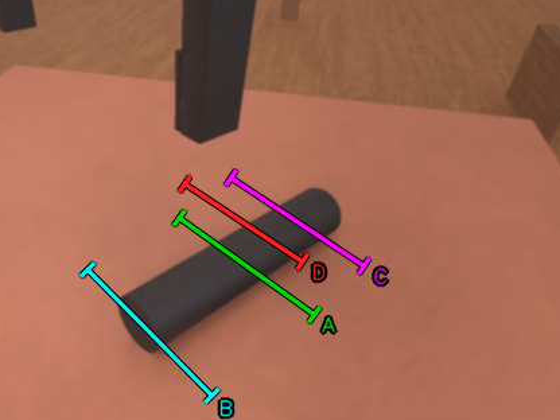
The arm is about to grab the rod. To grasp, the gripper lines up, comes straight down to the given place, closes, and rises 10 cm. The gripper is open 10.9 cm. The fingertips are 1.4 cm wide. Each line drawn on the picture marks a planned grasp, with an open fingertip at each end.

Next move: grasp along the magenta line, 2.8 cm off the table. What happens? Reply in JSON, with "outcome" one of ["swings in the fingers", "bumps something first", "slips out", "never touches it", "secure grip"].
{"outcome": "slips out"}
